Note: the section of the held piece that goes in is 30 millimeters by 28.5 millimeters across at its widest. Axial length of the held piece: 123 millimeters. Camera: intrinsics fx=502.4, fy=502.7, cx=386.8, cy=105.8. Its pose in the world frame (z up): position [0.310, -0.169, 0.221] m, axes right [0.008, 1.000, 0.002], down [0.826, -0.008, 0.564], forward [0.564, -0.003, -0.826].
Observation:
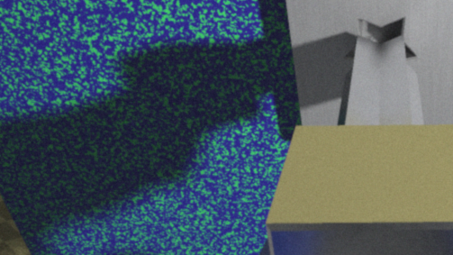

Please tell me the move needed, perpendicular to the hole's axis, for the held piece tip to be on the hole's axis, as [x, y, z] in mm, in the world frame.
[-2.8, 0.0, 0.0]

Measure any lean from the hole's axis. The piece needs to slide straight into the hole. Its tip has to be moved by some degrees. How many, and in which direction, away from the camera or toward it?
6.4 degrees, toward the camera.

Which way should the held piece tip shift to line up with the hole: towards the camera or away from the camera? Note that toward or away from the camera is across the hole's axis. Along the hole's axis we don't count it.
towards

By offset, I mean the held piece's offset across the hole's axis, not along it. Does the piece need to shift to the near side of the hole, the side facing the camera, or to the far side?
near

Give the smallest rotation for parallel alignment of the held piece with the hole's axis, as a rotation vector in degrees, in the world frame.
[0, 6, 0]

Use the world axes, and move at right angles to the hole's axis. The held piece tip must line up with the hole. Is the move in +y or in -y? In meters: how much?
0.0000 m

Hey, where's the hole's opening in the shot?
x=381, y=47

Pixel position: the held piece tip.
x=381, y=63

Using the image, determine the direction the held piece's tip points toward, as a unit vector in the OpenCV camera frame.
[0.00, -0.47, 0.88]

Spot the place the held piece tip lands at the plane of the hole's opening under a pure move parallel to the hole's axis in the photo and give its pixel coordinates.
x=381, y=53

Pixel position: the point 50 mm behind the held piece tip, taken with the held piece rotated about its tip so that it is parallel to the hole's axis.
x=379, y=136
